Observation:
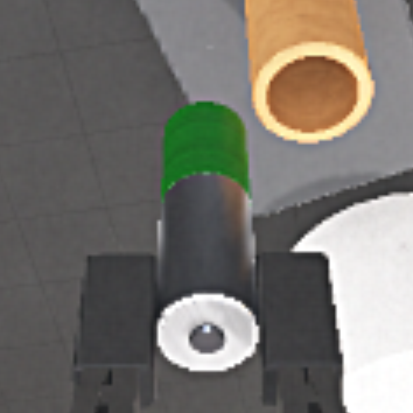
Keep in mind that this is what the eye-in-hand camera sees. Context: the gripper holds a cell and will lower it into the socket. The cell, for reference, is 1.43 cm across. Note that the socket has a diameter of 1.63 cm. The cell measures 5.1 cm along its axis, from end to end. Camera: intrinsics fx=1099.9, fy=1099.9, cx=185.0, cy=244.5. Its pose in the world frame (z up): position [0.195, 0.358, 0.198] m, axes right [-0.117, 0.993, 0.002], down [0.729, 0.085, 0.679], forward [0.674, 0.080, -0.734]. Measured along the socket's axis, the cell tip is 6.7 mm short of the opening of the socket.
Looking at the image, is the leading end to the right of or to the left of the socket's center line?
Left
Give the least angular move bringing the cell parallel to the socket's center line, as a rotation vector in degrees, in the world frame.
[-1, 4, 0]
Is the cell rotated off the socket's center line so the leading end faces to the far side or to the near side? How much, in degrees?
4° to the far side
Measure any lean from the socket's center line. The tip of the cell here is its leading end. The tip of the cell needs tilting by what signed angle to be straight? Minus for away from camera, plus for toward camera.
+4°
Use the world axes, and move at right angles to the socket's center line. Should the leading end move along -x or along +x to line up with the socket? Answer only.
-x
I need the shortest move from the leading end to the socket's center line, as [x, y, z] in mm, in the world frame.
[-5.9, 18.3, 0.0]
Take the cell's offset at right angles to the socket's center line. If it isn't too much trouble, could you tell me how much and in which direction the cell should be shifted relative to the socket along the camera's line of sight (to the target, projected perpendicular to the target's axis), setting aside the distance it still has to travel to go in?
1.6 mm toward the camera
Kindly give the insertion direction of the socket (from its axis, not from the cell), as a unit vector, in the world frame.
[0.00, 0.00, -1.00]
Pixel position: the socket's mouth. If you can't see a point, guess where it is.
(312, 95)
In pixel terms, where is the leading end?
(205, 135)
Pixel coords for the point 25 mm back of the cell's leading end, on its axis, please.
(206, 224)
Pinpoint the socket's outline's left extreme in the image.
(266, 99)
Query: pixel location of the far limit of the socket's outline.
(314, 132)
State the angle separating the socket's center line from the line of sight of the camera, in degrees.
36
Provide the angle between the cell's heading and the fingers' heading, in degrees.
0
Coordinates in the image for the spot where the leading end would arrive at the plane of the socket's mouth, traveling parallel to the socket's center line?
(204, 112)
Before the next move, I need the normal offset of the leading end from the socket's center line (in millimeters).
19.2
